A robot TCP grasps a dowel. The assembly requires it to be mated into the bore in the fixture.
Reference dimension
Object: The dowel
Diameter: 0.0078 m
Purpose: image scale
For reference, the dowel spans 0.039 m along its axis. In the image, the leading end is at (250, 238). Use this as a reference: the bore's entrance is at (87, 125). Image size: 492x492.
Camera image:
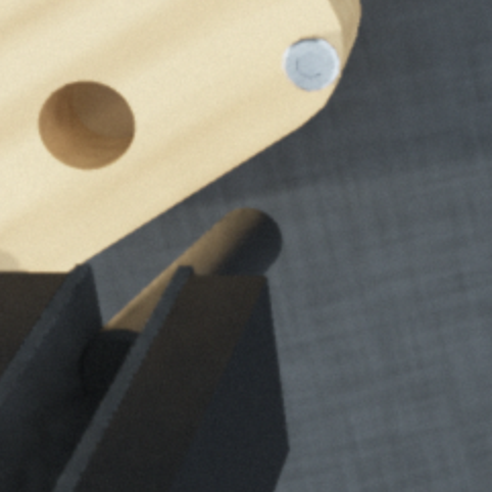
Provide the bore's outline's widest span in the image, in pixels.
98 px
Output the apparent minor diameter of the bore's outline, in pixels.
89 px
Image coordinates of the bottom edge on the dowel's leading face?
(251, 264)
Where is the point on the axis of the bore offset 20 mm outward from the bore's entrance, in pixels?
(37, 173)
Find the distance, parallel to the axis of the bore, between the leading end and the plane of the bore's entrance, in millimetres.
1.6 mm
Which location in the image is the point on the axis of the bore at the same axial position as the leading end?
(83, 129)
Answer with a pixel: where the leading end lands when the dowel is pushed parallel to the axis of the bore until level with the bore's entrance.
(252, 234)
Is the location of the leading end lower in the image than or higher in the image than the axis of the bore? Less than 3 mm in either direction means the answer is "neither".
Lower
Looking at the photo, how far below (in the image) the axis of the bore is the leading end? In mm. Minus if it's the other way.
13.6
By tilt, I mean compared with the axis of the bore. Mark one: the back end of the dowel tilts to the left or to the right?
left
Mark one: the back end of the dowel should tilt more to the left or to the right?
right
